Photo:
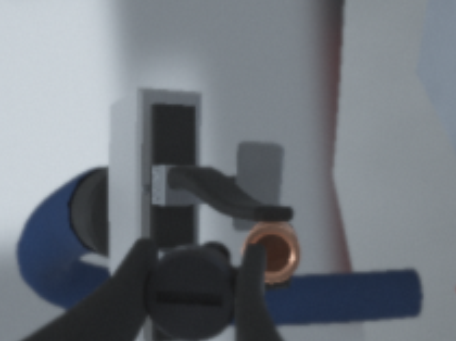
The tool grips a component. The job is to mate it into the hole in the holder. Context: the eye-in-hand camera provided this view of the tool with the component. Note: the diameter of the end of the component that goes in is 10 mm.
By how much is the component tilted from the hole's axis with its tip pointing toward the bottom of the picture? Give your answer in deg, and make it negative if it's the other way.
-3

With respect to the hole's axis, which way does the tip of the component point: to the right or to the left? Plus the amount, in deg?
left, 1°
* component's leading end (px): [213, 258]
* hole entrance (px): [271, 254]
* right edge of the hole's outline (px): [291, 254]
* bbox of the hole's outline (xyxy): [252, 234, 291, 273]
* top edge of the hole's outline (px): [271, 234]
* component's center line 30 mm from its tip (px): [196, 286]
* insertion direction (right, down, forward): [0.09, -0.18, 0.98]
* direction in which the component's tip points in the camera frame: [0.08, -0.22, 0.97]

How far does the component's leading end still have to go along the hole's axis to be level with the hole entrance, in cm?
Unclear from nearly end-on: about 0.60 to 2.20 cm. A side view would help.
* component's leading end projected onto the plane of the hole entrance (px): [219, 252]
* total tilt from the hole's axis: 3°
